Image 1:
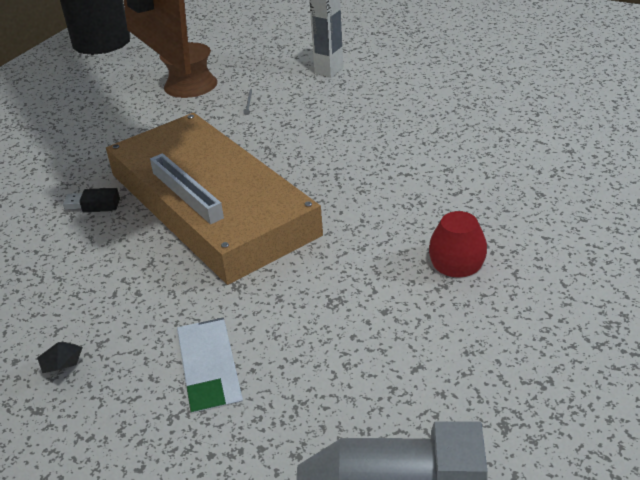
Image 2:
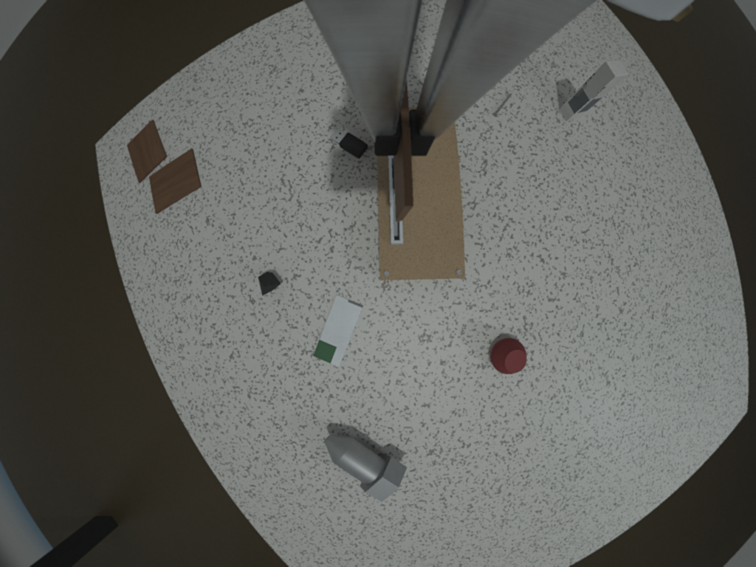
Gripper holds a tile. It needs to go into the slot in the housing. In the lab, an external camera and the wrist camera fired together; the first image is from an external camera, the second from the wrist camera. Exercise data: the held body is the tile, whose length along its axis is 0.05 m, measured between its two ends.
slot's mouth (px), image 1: [183, 179]
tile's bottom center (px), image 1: [157, 51]
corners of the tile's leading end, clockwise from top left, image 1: [127, 30], [132, 29], [191, 73], [185, 75]
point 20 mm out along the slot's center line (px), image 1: [178, 152]
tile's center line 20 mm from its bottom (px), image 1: [153, 16]
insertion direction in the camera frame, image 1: [0.06, 0.78, 0.62]
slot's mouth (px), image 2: [395, 197]
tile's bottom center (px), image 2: [396, 159]
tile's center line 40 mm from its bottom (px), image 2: [403, 132]
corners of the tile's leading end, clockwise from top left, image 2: [391, 105], [397, 105], [401, 221], [395, 221]
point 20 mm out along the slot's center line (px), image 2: [395, 191]
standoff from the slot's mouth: 86 mm
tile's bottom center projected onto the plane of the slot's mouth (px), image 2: [395, 197]
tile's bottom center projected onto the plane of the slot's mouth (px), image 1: [183, 179]

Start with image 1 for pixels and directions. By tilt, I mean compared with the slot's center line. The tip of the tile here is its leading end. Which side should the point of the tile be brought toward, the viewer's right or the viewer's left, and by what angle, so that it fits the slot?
The viewer's right, 5°

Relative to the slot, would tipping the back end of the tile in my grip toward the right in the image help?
No
